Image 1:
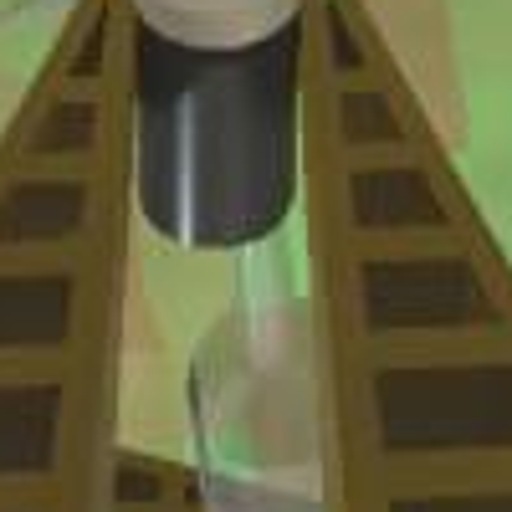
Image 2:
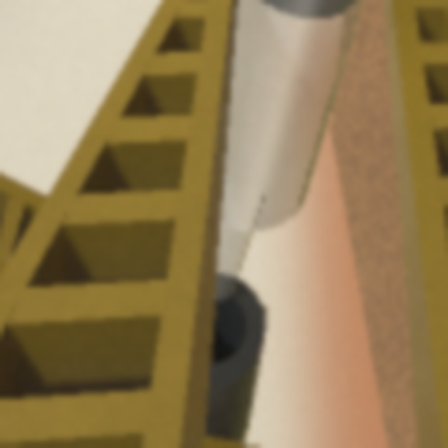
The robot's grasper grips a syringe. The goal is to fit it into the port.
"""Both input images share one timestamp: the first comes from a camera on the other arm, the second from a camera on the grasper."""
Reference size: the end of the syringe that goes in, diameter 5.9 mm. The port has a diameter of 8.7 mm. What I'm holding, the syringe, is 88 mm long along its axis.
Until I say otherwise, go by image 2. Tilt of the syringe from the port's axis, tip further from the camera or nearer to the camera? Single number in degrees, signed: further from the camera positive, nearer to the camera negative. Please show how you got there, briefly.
If it were straight, the syringe would be seen about 32° from end-on
It's seen about 38° from end-on
Its back end leans 38 - 32 = 6° further from the camera, so its tip points nearer to the camera
Answer: -6
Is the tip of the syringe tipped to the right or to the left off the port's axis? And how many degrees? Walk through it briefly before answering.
Tip at (218, 283)
30 mm back along its center line: (265, 111)
If it were straight, that would be at (241, 128)
The difference has a component of 22.0 px to the right
At about 7.73 px/mm, that's 22.0 / 7.73 = 2.8 mm
Its back end leans asin(2.8 / 30) = 5° that way, so its tip points to the left
Answer: 5° left
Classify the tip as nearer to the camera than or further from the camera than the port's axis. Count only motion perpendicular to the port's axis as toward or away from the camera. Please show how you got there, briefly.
Image 2: tip at (218, 283), port at (215, 327)
Image 1: tip at (256, 218), port at (217, 185)
Let g be the gap along the axis, d the offset away from image 2's camera, and s the offset to the right in image 2
s ≈ -0.4 mm
In image 2 it looks 4.7 mm out along the axis: 0.5 g + 0.86 d = 4.7
In image 1 it looks 2.7 mm out along the axis: 0.75 g - 0.04 d - 0.66 s = 2.7
Solving: g = 3.4 mm, d = 3.5 mm
Answer: Further
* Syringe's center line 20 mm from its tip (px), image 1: (274, 380)
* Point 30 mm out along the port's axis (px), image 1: (217, 460)
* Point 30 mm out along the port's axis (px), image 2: (237, 174)
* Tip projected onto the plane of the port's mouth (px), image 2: (216, 299)
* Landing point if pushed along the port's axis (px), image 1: (257, 185)
